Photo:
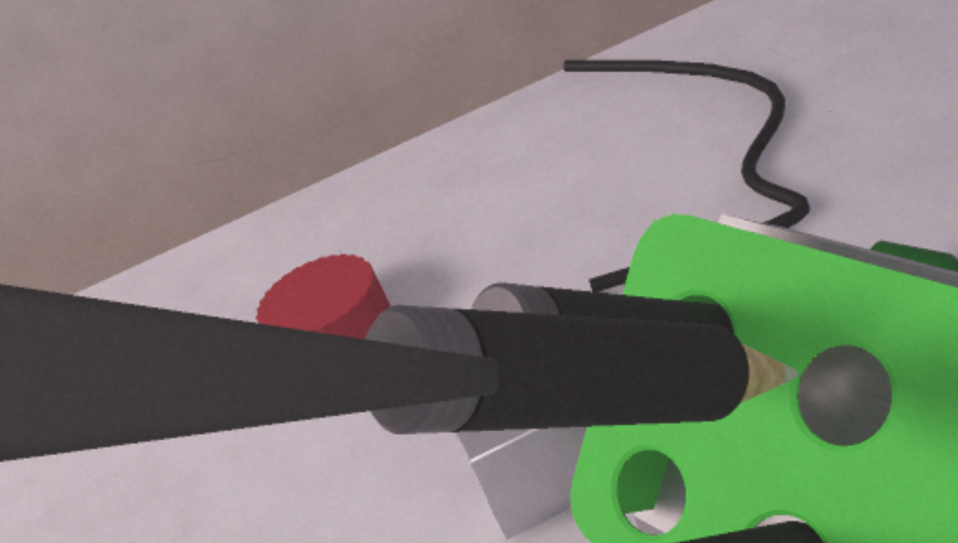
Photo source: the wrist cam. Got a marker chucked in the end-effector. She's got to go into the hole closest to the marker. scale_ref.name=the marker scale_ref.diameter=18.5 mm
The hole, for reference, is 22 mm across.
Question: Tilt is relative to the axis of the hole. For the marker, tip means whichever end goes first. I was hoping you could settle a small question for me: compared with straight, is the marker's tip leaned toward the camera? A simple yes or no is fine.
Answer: Yes
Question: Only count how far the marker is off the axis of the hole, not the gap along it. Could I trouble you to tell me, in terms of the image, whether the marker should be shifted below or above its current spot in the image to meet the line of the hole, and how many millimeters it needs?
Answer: Below, 4.6 mm
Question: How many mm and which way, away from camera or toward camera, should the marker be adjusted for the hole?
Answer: 3.7 mm toward the camera.
